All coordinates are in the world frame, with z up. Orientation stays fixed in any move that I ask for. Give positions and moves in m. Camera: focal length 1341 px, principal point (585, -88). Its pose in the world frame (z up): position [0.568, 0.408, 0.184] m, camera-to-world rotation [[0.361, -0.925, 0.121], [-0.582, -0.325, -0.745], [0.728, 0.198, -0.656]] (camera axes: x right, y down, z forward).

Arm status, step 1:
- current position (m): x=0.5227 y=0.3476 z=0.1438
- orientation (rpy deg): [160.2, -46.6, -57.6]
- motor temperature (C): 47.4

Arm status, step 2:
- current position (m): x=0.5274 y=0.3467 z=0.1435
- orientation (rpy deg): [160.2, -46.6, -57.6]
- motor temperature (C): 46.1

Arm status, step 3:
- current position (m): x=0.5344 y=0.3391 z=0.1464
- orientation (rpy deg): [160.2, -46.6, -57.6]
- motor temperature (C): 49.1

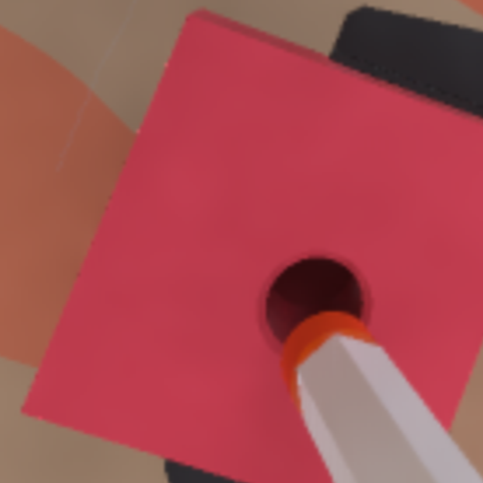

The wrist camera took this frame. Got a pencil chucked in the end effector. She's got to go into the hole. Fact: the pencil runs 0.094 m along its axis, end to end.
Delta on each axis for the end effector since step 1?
x=0.0117 y=-0.0085 z=0.0026
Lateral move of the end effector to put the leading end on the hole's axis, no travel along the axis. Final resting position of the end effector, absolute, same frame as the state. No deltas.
x=0.5369 y=0.3408 z=0.1451
